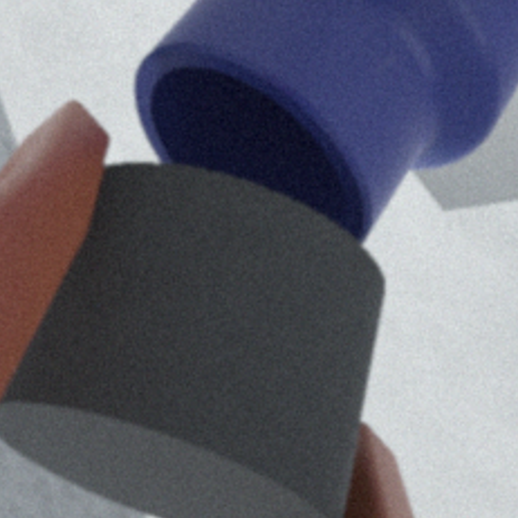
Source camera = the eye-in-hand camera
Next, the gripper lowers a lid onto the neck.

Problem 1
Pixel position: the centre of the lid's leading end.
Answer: (224, 243)
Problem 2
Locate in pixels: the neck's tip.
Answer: (243, 157)
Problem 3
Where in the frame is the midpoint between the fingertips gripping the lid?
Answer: (208, 304)
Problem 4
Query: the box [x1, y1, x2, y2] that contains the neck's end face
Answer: [134, 51, 363, 260]
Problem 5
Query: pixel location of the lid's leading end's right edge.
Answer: (376, 302)
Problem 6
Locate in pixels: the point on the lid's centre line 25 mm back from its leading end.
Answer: (167, 444)
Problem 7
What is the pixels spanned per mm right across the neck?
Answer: 7.5
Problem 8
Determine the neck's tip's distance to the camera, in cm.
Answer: 17.9 cm
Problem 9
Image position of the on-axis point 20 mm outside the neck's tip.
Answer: (159, 270)
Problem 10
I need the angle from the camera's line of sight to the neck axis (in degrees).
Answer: 59 degrees
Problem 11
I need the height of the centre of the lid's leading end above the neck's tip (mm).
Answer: 9.5 mm
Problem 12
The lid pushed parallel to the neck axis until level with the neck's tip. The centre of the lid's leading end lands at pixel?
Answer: (261, 191)
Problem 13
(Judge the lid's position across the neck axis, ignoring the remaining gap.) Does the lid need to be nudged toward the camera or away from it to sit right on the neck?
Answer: Toward it
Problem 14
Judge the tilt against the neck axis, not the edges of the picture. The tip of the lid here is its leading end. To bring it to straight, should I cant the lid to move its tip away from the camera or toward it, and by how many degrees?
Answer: Tip away from the camera, 6°
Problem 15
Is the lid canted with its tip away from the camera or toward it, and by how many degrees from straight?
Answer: Tip toward the camera, 6°
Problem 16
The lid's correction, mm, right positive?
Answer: -4.5 mm
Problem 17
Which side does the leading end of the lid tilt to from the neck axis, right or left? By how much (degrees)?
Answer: Left, 19 degrees
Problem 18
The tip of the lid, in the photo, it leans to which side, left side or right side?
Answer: left
